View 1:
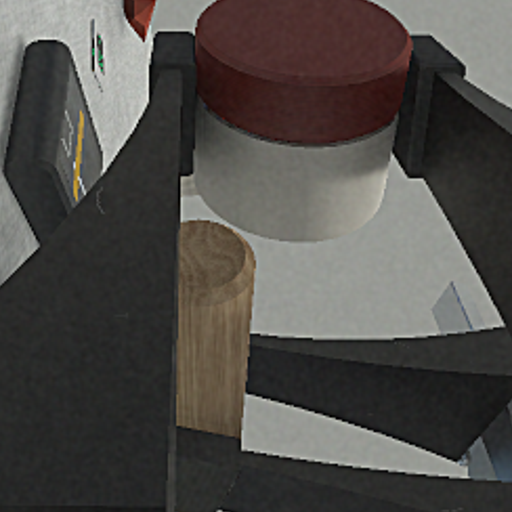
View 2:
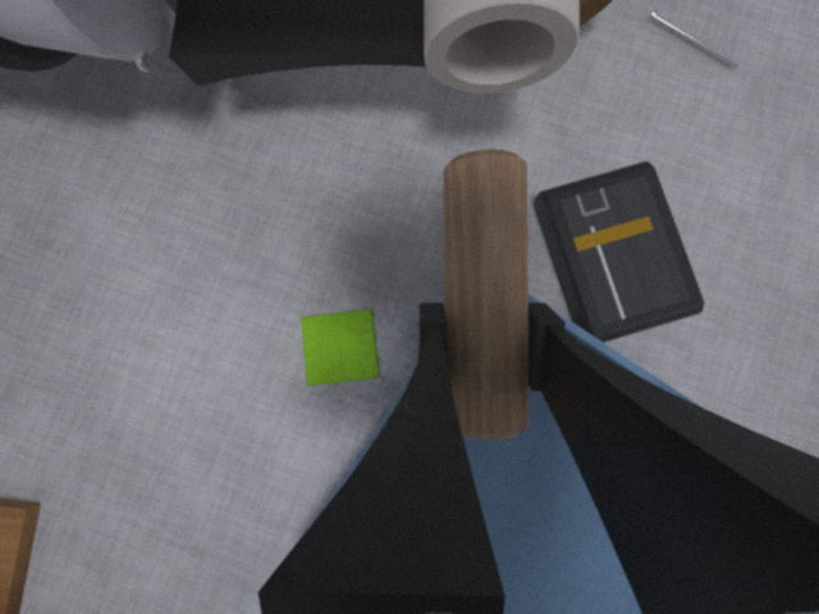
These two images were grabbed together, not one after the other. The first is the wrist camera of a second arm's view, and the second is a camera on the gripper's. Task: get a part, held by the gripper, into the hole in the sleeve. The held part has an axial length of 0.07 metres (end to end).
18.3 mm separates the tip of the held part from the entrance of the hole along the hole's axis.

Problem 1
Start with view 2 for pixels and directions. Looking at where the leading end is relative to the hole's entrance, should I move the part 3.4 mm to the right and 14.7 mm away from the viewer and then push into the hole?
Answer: No. That move goes the wrong way. Shift the part 3.4 mm to the right and 14.7 mm toward the viewer. Then guide it straight in.
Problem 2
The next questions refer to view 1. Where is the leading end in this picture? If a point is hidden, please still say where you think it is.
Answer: [199, 252]
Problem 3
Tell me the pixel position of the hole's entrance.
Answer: [286, 175]
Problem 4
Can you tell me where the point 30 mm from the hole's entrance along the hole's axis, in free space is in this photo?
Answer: [274, 293]
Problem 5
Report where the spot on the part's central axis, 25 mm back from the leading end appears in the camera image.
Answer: [197, 339]
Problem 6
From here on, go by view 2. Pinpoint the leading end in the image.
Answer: [484, 161]
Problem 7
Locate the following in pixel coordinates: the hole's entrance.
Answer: [498, 56]
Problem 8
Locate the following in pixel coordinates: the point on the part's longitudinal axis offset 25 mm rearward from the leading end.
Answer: [485, 257]
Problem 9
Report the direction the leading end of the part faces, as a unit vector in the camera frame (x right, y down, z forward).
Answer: [-0.01, -1.00, -0.02]
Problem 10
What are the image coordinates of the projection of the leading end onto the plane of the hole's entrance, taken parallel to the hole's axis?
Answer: [484, 91]
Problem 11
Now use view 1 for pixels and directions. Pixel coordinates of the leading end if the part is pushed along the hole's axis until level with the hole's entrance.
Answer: [201, 176]
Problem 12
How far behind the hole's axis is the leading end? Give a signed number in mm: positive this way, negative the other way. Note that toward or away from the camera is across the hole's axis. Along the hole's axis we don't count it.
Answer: -2.4
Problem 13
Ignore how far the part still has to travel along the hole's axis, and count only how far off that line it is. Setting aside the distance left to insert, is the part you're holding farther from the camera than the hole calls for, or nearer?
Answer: Nearer
